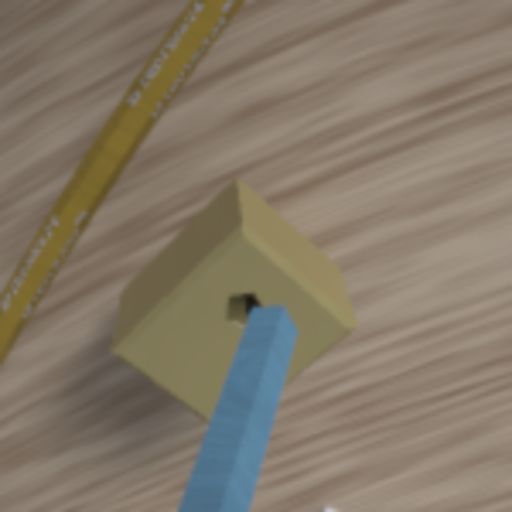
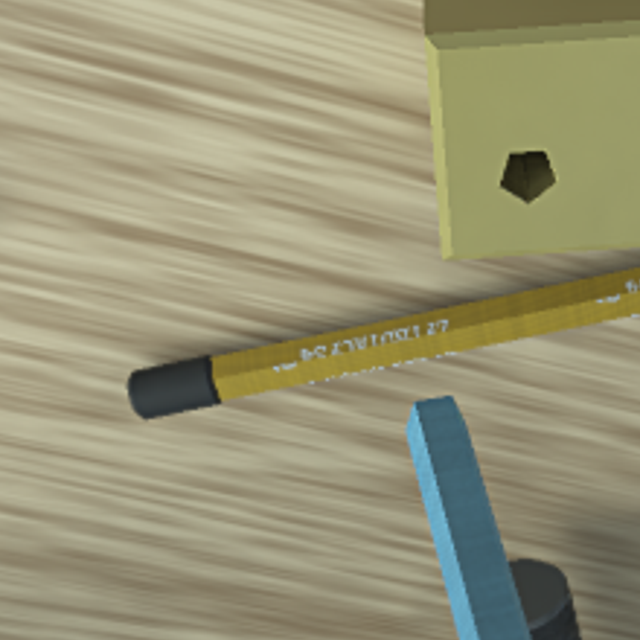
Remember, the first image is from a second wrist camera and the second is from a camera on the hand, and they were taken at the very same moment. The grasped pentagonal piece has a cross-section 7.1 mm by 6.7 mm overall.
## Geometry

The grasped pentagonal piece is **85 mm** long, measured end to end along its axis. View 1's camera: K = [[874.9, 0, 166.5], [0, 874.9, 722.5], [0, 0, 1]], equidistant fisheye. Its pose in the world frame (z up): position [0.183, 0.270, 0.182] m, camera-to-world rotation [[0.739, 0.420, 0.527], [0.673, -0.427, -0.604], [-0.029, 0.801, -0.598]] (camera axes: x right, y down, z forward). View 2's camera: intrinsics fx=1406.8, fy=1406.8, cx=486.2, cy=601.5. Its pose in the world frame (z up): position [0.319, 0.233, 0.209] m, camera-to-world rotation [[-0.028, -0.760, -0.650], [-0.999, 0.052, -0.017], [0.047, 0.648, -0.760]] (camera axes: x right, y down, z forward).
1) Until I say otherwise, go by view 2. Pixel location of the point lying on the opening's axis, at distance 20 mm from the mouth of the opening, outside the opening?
(540, 244)

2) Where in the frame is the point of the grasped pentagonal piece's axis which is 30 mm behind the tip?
(487, 605)

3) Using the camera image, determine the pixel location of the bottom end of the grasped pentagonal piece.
(434, 415)

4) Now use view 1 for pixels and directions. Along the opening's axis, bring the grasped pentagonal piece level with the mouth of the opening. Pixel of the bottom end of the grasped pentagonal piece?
(256, 225)

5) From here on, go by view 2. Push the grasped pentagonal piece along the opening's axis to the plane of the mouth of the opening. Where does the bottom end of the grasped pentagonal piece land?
(428, 255)

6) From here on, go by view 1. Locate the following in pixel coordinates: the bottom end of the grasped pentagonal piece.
(272, 324)

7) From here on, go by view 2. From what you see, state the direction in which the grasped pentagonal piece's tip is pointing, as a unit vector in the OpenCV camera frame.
[-0.21, -0.73, 0.65]

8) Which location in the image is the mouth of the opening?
(528, 175)

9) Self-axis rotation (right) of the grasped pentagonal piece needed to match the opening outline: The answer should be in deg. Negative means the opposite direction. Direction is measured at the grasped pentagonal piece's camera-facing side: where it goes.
0

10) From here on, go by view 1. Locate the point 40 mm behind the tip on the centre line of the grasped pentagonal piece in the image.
(216, 497)

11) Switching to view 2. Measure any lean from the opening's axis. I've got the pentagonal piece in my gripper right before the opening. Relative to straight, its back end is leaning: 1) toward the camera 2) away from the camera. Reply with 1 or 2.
2

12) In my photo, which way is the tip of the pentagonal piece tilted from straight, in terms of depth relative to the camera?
Toward the camera

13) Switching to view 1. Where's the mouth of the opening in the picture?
(244, 309)

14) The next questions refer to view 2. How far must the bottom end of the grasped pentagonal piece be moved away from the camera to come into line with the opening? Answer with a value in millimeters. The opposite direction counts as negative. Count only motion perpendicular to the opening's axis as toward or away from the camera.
-10.1

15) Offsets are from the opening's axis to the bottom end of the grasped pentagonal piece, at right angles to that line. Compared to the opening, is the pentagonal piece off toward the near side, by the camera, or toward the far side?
Toward the far side, 10.1 mm.

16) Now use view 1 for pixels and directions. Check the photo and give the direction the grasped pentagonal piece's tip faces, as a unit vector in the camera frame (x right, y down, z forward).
[0.24, -0.79, 0.56]

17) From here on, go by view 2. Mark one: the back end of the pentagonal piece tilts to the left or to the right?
right

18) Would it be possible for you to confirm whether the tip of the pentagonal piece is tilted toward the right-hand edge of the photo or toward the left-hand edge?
It is tilted toward the left-hand edge.
